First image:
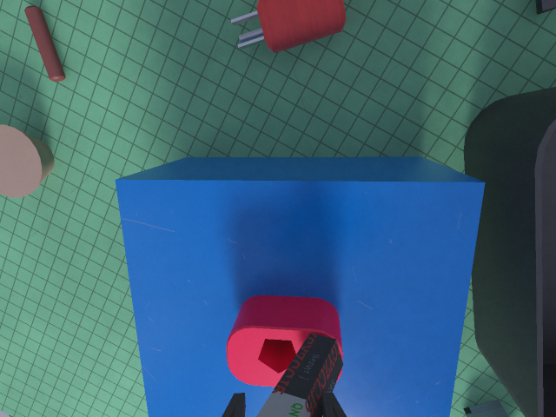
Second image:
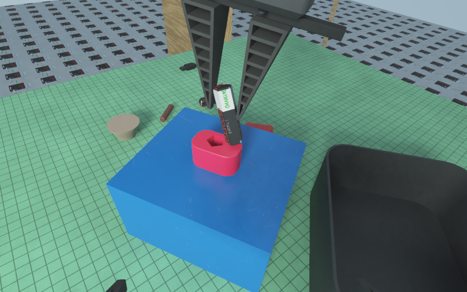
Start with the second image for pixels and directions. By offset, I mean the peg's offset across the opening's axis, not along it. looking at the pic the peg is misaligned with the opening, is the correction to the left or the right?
to the left
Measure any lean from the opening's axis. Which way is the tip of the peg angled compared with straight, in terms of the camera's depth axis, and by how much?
Toward the camera, 10°
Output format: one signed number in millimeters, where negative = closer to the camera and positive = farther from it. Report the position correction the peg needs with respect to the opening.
2.4
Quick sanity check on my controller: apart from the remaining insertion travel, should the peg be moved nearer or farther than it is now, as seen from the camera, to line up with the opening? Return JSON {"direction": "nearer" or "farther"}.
{"direction": "farther"}
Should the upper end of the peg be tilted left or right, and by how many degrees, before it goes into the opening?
Right, 14 degrees
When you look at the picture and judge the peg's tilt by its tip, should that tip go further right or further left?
The tip should go further left.
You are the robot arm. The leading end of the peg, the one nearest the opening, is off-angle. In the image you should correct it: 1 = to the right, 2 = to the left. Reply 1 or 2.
2
